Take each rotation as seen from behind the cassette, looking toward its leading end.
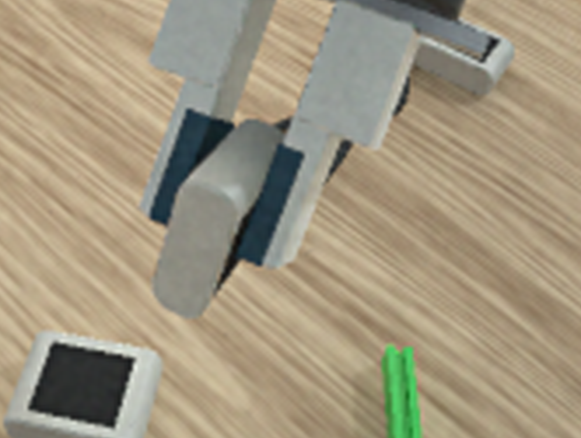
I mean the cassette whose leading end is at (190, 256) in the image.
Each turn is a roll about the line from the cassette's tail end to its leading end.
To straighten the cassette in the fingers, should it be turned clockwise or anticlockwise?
clockwise
